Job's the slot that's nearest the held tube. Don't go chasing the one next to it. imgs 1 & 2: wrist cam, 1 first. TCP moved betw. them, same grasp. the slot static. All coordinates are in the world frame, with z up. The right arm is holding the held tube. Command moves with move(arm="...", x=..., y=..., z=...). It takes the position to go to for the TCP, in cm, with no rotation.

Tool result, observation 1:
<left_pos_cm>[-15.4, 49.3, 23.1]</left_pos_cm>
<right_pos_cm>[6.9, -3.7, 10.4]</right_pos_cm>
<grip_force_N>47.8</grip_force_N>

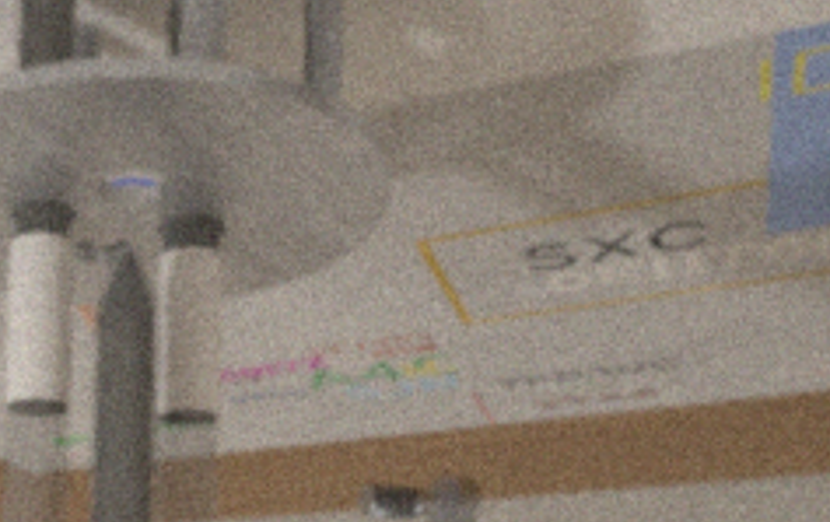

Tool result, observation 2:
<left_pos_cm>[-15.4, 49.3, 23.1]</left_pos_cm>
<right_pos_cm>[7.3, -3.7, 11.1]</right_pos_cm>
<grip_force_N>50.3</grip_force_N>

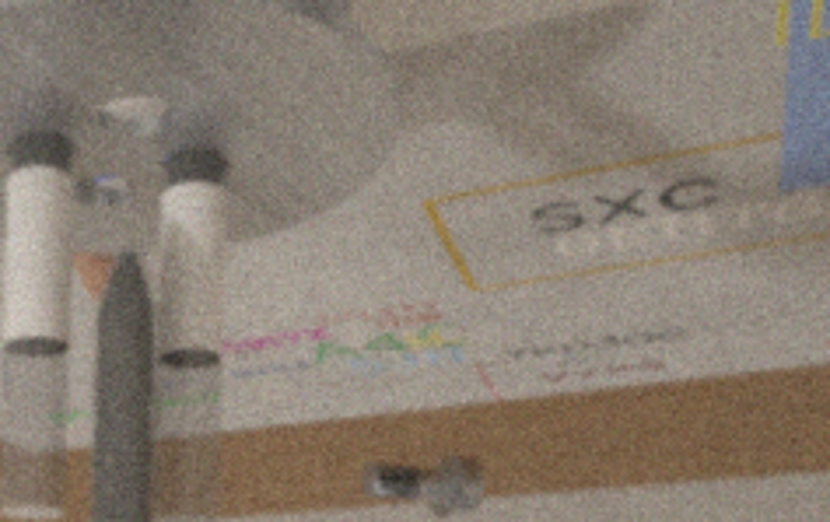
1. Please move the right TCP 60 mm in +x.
move(arm="right", x=13.3, y=-3.7, z=11.1)
